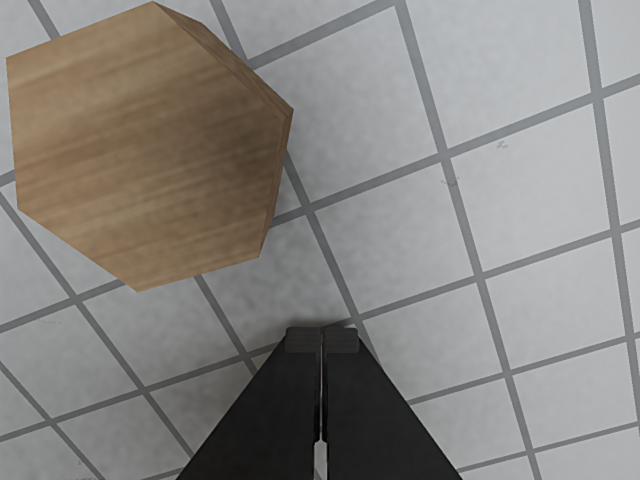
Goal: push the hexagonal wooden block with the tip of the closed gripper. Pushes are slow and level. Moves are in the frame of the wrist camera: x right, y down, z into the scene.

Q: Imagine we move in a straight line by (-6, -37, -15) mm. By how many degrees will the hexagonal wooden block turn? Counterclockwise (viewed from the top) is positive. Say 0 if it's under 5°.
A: 34
